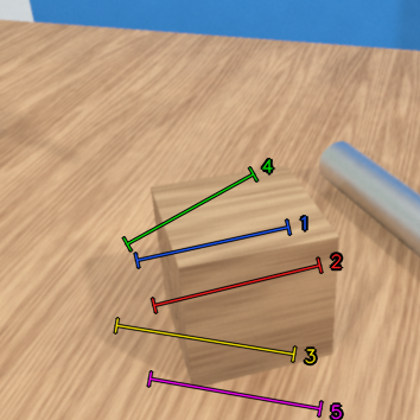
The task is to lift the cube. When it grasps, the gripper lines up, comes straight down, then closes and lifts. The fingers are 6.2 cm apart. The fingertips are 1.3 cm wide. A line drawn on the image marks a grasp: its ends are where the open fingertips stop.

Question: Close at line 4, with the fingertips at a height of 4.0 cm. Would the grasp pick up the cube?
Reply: No.
